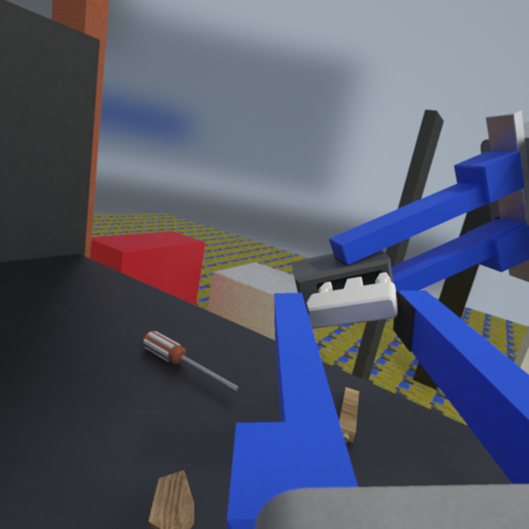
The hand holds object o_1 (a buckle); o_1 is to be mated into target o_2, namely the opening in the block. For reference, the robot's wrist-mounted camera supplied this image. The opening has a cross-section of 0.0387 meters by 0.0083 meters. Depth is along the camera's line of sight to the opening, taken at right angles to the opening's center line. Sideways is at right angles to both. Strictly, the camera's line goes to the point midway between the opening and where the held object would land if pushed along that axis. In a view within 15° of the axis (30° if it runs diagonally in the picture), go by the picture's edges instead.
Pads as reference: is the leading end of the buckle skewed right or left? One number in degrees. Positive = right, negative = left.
+18
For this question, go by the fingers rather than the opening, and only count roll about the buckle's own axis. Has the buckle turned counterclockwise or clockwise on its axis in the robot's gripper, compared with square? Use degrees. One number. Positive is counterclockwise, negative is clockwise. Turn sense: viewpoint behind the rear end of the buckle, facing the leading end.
+14
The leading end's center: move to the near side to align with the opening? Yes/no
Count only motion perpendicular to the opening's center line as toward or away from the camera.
No
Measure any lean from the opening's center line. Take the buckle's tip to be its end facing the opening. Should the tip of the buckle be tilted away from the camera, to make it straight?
No
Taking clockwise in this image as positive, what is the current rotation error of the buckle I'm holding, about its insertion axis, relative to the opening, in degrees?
-3°
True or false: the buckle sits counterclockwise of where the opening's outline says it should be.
True.
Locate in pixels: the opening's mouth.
x=350, y=283
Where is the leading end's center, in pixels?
x=355, y=283
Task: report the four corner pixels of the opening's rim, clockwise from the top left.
x=315, y=283, x=382, y=269, x=384, y=282, x=318, y=296
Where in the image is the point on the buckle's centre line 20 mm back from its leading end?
x=352, y=295
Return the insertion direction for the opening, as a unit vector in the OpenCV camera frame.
[-0.01, -0.33, 0.95]
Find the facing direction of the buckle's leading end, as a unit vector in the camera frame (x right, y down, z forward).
[0.30, -0.26, 0.92]
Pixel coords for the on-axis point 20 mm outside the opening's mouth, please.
x=358, y=297
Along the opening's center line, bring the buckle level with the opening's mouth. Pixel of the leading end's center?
x=350, y=275
